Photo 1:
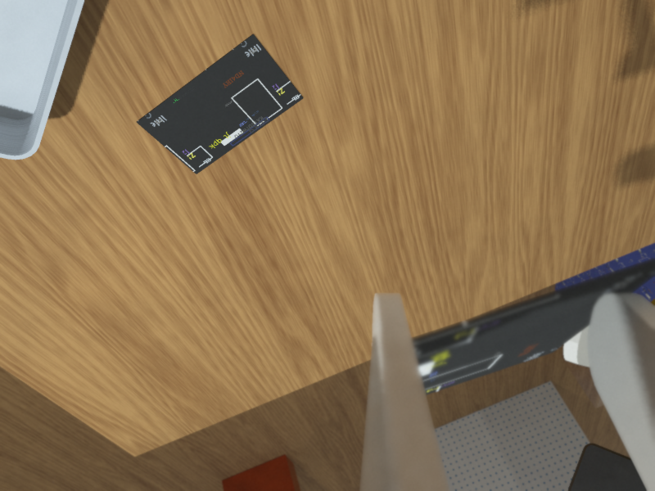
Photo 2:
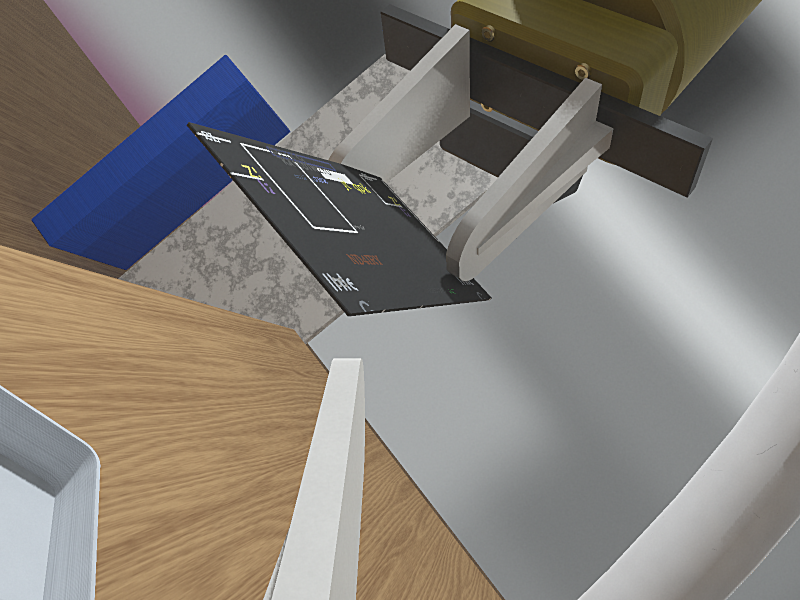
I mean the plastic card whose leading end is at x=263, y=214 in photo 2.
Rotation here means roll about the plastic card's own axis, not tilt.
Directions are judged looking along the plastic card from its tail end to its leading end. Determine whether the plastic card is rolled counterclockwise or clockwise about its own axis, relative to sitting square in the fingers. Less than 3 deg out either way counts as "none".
counterclockwise
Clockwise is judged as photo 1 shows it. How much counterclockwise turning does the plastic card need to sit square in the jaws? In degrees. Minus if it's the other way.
-17
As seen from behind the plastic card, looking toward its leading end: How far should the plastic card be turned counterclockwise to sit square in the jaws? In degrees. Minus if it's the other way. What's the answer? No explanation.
-17
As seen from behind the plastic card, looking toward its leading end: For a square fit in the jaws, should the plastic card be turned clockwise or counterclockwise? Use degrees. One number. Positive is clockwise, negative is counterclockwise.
17
